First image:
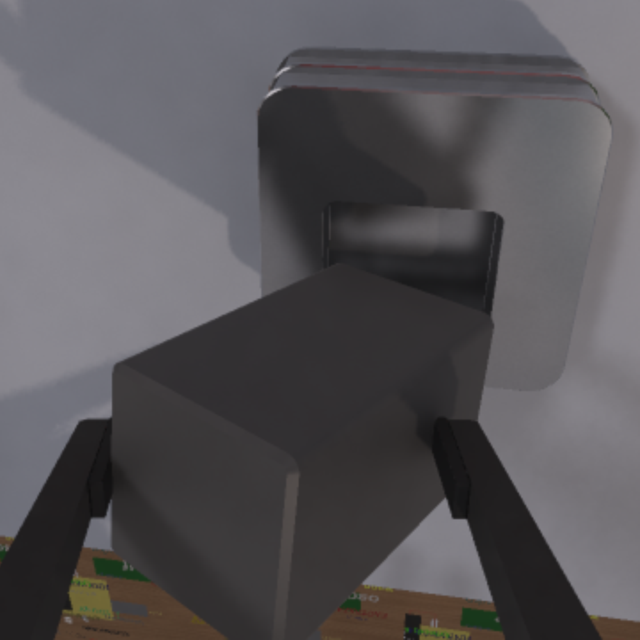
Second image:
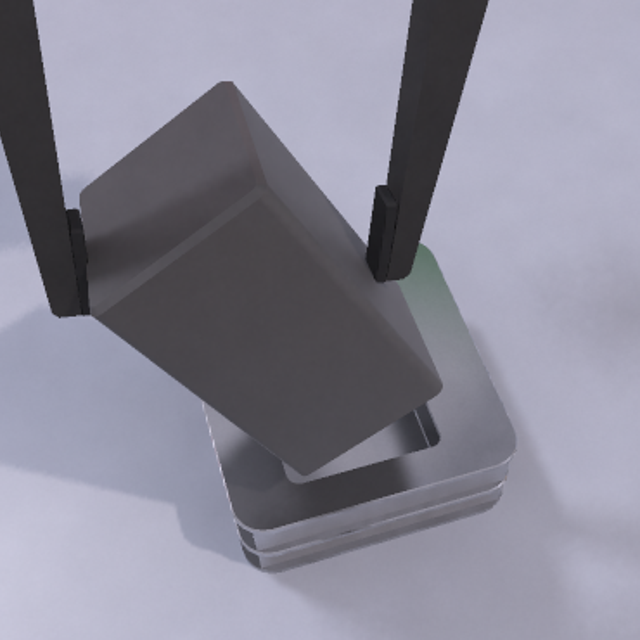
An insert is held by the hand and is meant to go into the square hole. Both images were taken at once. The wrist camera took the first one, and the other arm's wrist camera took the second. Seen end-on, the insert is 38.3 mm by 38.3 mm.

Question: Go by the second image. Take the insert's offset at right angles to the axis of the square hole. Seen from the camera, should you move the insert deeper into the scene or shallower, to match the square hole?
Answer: Deeper

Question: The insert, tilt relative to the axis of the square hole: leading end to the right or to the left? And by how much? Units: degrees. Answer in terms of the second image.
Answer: Right, 31°

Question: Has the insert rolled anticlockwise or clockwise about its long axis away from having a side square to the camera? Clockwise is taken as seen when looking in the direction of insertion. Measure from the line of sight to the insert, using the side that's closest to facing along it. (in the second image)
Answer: Clockwise

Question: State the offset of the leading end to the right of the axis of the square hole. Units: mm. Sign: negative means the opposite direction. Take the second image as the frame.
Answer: 2.1

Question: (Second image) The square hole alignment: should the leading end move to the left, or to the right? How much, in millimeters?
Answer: Left, 2.1 mm

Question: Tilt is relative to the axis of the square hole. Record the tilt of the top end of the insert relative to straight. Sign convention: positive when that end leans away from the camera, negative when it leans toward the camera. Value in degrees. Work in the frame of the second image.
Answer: 3°

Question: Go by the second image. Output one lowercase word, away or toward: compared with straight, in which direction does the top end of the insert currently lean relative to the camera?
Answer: away
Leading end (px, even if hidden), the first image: (401, 365)
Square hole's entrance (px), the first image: (407, 281)
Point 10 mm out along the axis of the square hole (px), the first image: (405, 306)
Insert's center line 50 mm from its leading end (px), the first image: (252, 469)
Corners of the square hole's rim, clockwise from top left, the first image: (323, 200), (506, 212), (485, 356), (320, 340)
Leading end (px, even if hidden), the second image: (352, 378)
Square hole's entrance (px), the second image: (344, 399)
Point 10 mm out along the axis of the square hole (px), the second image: (343, 377)
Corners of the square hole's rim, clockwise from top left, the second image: (249, 356), (393, 320), (444, 443), (289, 486)
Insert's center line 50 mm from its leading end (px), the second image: (215, 244)
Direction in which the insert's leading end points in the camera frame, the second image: [0.50, 0.44, 0.74]
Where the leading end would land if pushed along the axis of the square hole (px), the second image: (352, 425)
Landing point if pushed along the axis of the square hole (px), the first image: (403, 308)

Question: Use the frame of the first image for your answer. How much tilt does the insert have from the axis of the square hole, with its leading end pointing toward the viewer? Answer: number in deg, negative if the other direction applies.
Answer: -14

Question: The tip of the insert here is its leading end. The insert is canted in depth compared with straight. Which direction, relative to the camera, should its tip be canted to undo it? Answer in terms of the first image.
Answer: Toward the camera
